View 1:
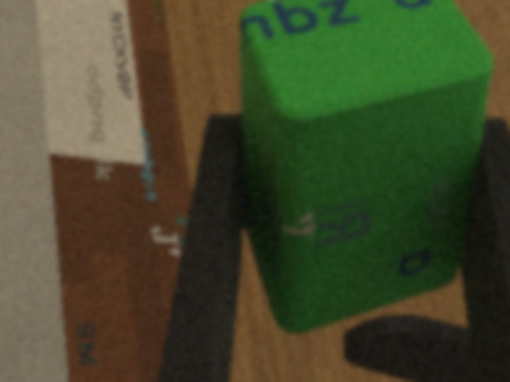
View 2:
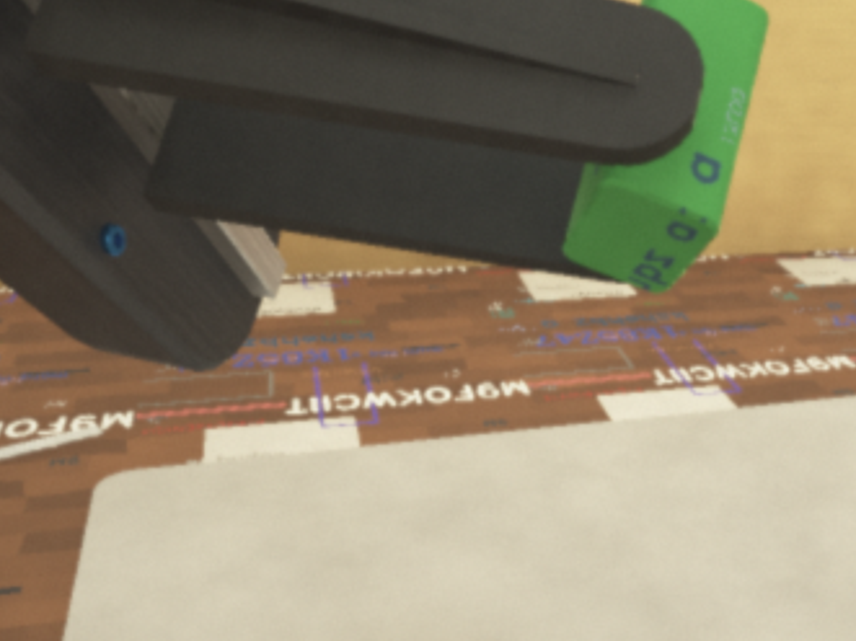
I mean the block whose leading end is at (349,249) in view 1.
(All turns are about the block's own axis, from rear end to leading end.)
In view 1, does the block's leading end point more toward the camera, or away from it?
Away
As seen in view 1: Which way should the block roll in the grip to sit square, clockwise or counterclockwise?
Clockwise
